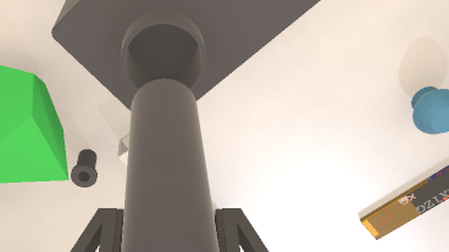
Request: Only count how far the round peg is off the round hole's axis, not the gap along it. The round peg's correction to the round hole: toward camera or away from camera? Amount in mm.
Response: Toward camera, 9 mm.
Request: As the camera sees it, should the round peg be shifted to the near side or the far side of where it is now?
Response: the near side
